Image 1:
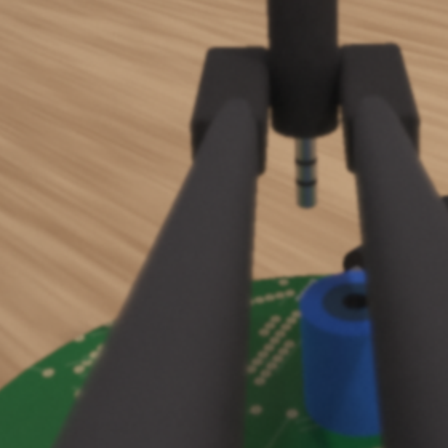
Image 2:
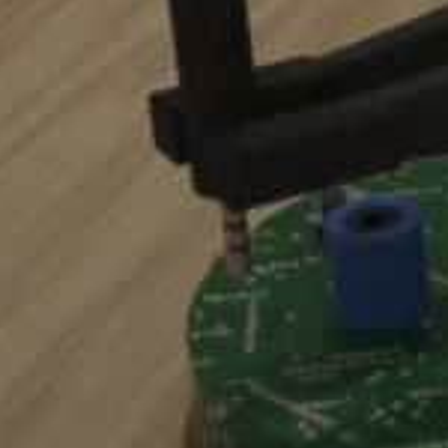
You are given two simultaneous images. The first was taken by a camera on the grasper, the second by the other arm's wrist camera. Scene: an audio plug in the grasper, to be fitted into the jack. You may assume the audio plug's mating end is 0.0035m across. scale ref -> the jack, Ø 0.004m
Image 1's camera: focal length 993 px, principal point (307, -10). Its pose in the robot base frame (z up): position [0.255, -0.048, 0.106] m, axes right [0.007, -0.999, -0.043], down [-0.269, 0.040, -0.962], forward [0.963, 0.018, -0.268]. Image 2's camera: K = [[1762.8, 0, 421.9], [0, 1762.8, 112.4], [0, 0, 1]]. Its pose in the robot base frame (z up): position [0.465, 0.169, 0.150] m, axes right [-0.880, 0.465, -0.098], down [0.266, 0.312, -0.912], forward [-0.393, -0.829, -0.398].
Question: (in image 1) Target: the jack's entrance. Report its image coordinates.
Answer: (356, 301)

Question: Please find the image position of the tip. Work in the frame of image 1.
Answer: (306, 205)

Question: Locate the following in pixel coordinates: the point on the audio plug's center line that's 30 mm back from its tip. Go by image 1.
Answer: (302, 24)

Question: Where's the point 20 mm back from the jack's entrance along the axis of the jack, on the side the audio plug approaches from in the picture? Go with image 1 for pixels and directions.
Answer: (351, 163)

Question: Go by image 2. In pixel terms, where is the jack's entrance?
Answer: (372, 218)

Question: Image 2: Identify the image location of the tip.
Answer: (240, 274)

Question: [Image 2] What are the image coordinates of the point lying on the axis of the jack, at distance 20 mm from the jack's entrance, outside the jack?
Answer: (357, 97)

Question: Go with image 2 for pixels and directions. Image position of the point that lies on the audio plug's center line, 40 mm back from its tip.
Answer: (208, 7)

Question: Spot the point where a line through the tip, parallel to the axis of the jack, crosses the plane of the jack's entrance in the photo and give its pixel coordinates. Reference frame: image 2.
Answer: (242, 283)

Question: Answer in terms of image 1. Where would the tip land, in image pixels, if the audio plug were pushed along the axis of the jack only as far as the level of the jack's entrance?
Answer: (307, 214)

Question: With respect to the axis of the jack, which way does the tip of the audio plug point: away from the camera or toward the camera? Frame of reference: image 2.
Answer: toward

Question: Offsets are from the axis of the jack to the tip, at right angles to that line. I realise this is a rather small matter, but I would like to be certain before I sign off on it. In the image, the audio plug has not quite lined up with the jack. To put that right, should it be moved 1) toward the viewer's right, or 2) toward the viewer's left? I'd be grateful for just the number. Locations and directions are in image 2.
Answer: 1

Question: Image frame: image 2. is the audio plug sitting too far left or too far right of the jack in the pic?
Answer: too far left

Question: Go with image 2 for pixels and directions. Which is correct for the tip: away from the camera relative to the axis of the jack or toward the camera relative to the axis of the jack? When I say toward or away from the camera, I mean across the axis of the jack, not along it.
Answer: toward

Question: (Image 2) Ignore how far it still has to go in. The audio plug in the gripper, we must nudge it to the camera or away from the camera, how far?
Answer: Away from the camera, 15 mm.

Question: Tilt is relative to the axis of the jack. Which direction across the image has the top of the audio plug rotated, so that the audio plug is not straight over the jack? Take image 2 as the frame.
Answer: Right

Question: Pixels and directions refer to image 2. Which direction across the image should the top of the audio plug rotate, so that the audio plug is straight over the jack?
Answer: Left

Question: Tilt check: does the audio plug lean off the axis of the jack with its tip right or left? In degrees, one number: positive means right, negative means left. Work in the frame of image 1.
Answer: -1.3

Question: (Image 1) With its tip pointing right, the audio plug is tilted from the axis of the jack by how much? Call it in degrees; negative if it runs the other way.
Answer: -1.3
